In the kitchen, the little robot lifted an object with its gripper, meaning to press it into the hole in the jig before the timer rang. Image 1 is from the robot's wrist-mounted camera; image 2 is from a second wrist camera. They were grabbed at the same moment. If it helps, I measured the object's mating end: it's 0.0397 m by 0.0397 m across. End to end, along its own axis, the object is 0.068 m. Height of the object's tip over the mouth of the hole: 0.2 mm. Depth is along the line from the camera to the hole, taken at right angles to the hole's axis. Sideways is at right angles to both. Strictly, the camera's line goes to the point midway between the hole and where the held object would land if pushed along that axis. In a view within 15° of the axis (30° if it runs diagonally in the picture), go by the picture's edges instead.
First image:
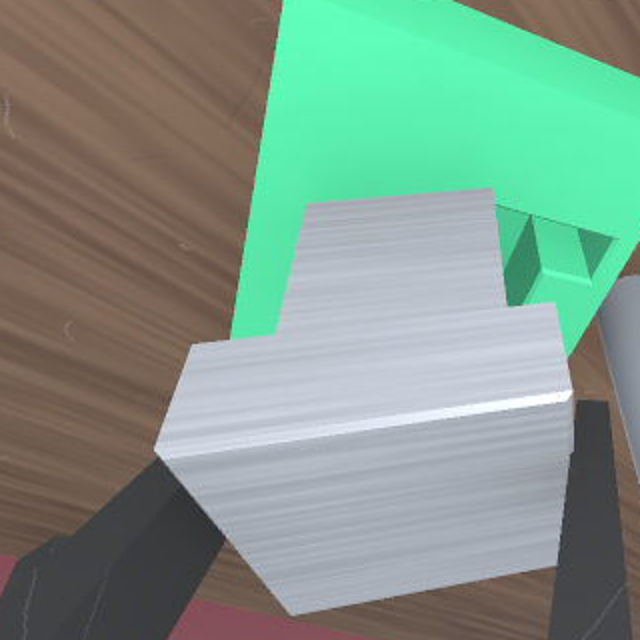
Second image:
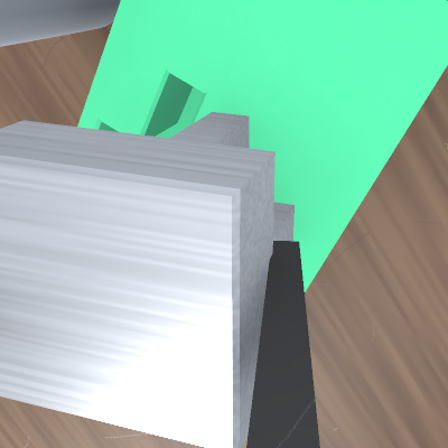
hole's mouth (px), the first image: (513, 280)
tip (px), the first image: (418, 263)
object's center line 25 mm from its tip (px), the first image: (416, 337)
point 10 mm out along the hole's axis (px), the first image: (516, 307)
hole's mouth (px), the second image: (161, 140)
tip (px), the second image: (230, 178)
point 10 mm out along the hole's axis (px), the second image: (144, 151)
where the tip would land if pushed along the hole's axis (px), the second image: (230, 178)
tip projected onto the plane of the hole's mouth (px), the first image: (418, 263)
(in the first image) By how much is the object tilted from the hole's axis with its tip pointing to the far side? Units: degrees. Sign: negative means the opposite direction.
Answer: 0
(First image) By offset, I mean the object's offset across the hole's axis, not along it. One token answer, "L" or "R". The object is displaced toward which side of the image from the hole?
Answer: L
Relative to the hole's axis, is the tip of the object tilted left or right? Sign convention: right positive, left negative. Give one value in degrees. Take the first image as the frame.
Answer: 0
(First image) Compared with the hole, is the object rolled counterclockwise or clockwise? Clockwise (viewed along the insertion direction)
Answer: counterclockwise
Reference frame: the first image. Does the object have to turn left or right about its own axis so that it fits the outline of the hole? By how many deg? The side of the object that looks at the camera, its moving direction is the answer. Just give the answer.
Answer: 25° right
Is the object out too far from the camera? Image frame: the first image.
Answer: No
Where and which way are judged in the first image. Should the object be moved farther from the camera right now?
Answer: Yes
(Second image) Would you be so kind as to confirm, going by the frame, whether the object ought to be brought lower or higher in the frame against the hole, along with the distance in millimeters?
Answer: Higher, 21.4 mm
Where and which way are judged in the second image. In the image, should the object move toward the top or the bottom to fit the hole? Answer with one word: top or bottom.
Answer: top
